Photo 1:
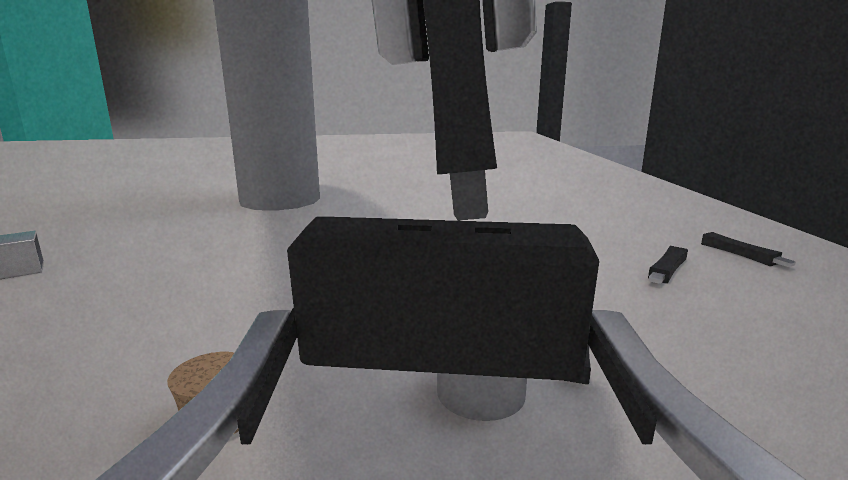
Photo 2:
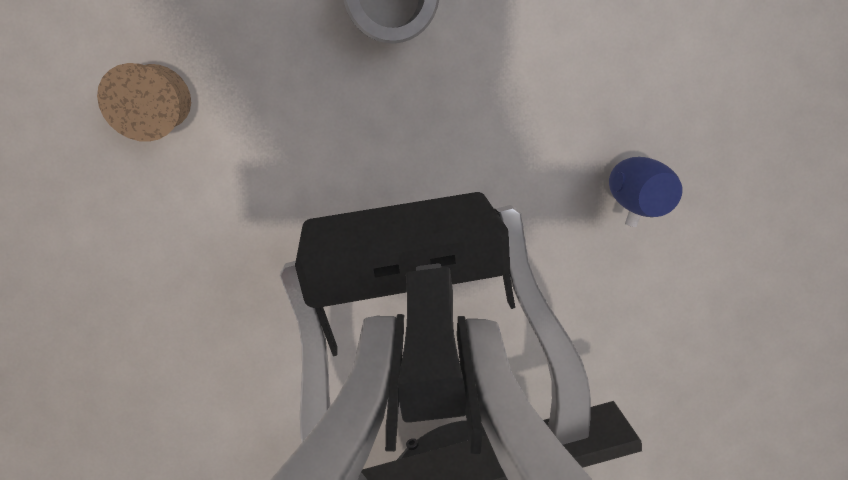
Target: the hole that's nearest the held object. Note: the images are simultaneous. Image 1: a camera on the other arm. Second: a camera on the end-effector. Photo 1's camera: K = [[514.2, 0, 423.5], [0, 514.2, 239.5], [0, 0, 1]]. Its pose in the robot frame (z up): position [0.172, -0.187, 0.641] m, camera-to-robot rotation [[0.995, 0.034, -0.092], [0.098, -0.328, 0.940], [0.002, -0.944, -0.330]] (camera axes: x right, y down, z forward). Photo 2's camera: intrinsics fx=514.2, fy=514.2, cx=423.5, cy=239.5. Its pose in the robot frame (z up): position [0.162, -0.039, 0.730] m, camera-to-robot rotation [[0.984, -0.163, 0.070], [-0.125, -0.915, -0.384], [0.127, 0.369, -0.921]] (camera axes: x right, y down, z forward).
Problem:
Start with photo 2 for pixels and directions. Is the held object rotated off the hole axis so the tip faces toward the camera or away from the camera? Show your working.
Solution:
Tip at (429, 268)
50 mm back along its center line: (432, 391)
If it were straight, that would be at (472, 411)
The difference has a component of 29.1 px toward the camera
At about 4.62 px/mm, that's 29.1 / 4.62 = 6.3 mm
Its rear end leans asin(6.3 / 50) = 7° that way, so its tip points away from the camera
Final answer: Away
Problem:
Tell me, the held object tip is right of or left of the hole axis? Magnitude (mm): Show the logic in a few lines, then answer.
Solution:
Tip at (429, 268), hole at (443, 261)
Gap along the axis ≈ 2.3 mm
Pushed straight in, it lands at (427, 263)
Its miss has a component of 15.2 px left
Scale that way ≈ 3.9 px/mm
Offset = 15.2 / 3.9 = 3.9 mm
Final answer: Left, 3.9 mm
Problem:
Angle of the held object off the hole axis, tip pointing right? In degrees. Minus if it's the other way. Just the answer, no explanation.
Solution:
6
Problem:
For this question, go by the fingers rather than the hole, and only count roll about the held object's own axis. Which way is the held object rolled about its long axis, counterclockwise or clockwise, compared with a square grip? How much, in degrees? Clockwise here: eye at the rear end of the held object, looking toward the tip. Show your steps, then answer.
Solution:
Across its tip, its midline runs from (419, 269) to (439, 267)
Square in the fingers, that would run from (419, 267) to (439, 268)
So it's rolled about 10° counterclockwise
Final answer: Counterclockwise, 10 deg
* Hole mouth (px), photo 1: (492, 230)
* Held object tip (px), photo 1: (471, 218)
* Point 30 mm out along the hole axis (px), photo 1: (501, 58)
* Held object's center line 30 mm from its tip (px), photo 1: (455, 45)
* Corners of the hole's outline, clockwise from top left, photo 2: (430, 258), (454, 254), (455, 263), (431, 268)
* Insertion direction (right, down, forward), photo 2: [-0.14, -0.43, 0.89]
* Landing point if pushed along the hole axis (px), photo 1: (471, 229)
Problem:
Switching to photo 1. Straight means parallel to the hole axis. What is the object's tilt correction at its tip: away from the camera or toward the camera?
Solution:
The tip needs 6° away from the camera.
